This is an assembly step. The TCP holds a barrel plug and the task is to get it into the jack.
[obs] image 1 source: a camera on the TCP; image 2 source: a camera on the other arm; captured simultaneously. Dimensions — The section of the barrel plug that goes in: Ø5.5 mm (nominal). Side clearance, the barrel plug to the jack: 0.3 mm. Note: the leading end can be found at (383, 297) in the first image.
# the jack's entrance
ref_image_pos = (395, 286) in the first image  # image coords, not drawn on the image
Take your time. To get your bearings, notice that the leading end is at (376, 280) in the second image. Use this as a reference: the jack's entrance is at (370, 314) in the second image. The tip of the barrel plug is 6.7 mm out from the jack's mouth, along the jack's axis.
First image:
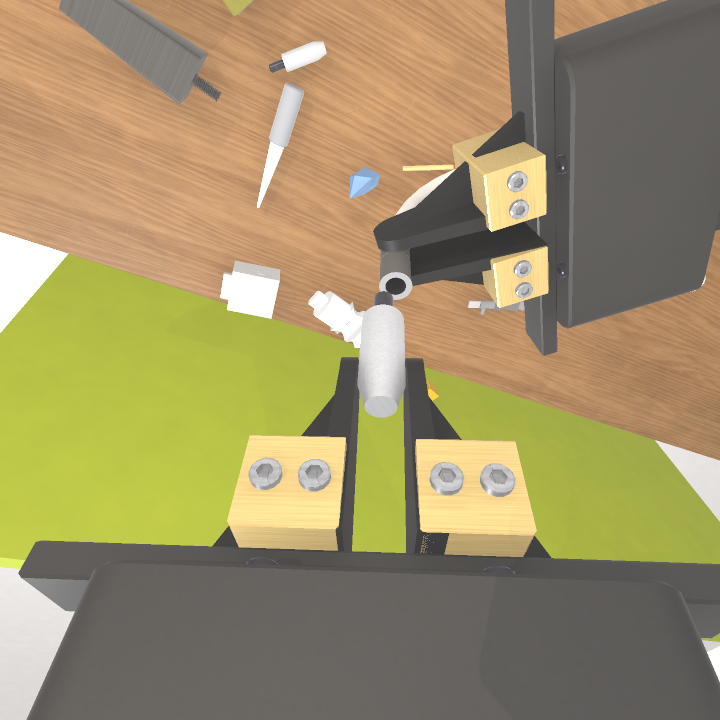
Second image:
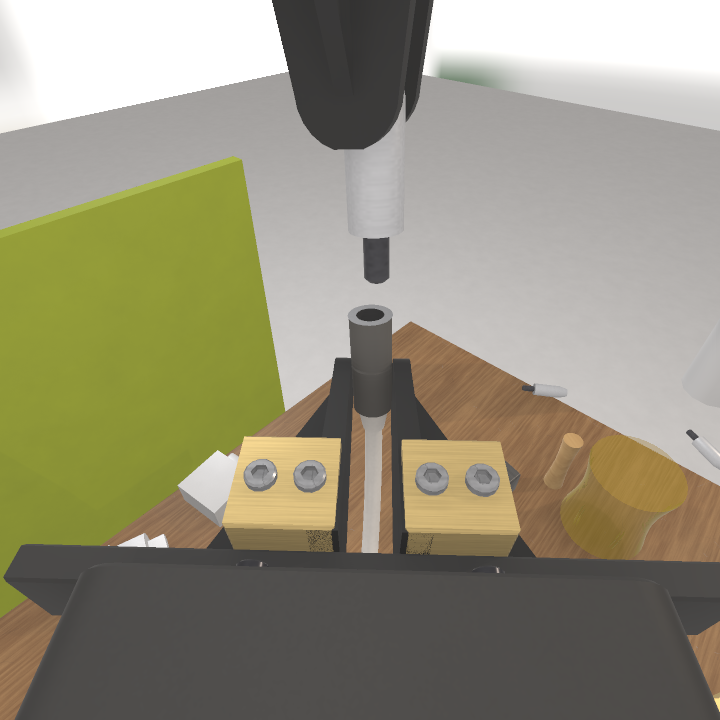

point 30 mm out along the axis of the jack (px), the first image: (397, 354)
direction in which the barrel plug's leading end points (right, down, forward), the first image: [0.05, -0.69, 0.72]
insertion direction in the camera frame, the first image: [0.04, -0.69, 0.72]
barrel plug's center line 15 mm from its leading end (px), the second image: (375, 209)
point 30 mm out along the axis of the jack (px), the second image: (365, 168)
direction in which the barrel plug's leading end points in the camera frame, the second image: [0.04, 0.84, 0.54]
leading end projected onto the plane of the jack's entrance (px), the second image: (377, 308)
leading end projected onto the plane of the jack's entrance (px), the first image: (383, 284)

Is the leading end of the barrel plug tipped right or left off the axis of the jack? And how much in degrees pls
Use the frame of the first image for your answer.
0 degrees

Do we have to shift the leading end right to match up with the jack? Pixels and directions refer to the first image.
yes

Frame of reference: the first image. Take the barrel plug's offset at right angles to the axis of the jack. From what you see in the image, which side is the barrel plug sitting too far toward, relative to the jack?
The left

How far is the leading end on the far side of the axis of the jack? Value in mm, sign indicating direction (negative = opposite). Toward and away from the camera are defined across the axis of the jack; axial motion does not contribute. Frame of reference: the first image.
-0.8

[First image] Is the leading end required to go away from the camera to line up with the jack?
yes

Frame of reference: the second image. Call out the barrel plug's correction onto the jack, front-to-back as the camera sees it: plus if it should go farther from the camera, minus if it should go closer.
-3.2 mm

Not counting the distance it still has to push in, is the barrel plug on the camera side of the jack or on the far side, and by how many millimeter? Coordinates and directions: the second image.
On the far side, 3.2 mm.

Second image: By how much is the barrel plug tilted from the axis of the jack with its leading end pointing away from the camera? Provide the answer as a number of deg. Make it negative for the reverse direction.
0
